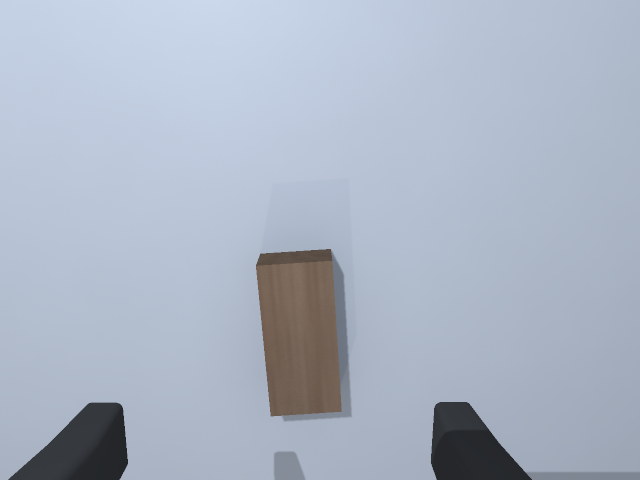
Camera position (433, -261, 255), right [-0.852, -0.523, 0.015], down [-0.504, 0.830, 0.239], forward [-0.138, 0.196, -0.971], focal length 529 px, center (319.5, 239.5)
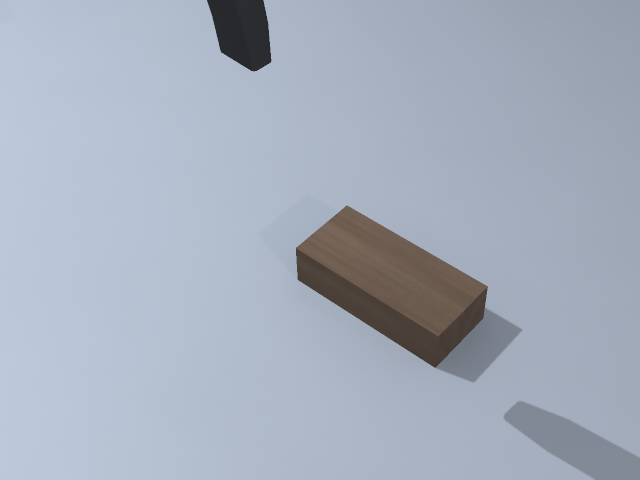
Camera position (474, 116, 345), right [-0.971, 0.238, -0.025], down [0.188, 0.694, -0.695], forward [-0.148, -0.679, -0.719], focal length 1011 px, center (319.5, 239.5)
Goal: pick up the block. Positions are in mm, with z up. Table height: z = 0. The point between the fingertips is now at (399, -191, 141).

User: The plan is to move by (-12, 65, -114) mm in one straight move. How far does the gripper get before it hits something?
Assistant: All the way

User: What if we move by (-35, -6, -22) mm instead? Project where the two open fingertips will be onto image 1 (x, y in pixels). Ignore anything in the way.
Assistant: (268, 428) and (523, 428)

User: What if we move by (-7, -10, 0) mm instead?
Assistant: (168, 417) and (477, 417)

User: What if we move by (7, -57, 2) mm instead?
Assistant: (211, 227) and (554, 228)

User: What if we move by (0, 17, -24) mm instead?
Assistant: (128, 429) and (382, 429)

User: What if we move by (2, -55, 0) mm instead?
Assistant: (227, 244) and (561, 245)

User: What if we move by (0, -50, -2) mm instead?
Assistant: (228, 263) and (553, 264)

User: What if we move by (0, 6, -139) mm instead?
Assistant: (215, 278) and (364, 278)
